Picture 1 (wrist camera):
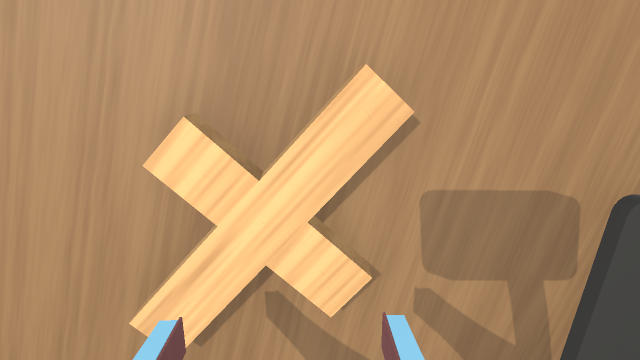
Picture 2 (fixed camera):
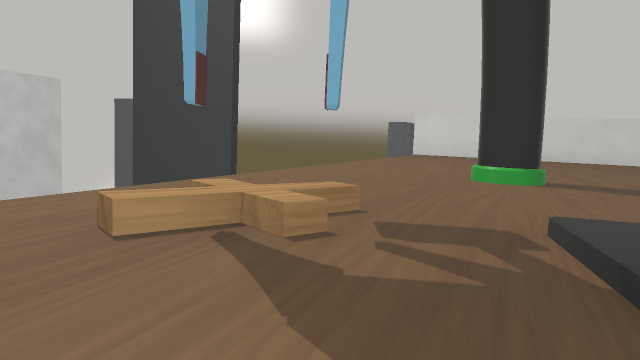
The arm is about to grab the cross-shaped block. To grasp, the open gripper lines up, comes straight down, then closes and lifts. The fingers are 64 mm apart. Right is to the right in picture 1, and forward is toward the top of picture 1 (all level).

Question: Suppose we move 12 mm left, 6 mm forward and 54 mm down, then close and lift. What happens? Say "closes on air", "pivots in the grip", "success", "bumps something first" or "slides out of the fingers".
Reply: bumps something first

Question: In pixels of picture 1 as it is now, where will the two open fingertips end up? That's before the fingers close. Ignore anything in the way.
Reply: [193, 247] and [335, 244]

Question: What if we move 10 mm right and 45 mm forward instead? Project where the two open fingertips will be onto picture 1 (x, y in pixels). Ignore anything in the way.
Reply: [206, 202] and [422, 199]

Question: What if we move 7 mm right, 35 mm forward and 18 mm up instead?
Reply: [178, 259] and [426, 254]
